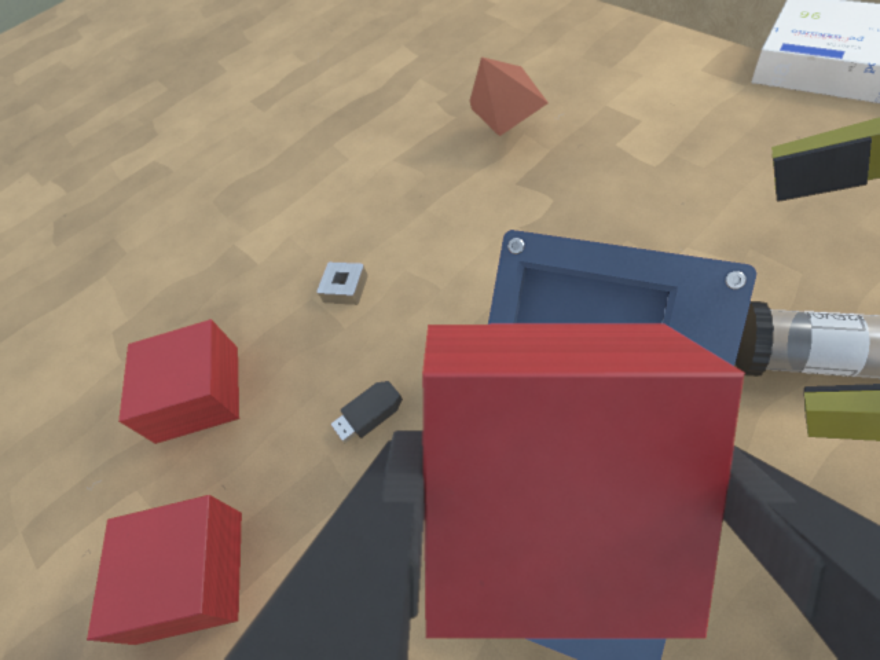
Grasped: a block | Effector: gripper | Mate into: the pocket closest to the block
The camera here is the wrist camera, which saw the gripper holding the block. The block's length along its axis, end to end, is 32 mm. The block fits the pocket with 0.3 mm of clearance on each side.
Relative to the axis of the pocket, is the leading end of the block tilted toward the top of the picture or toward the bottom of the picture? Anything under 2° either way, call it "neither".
up
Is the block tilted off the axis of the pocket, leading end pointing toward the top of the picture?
yes
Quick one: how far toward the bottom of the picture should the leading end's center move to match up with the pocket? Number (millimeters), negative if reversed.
-9.0
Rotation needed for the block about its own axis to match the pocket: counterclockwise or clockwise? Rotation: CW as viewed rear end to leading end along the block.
clockwise
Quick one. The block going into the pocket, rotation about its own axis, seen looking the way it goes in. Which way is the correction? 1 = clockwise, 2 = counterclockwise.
1
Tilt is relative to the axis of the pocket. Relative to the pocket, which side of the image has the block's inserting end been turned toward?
Left
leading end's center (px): (540, 431)
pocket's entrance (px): (578, 349)
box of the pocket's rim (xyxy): [498, 267, 670, 435]
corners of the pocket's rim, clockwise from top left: (522, 267), (670, 291), (637, 435), (498, 400)
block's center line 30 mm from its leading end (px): (572, 510)
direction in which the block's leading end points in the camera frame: [0.01, -0.25, 0.97]
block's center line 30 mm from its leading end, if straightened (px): (509, 479)
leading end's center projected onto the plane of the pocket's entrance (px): (578, 375)
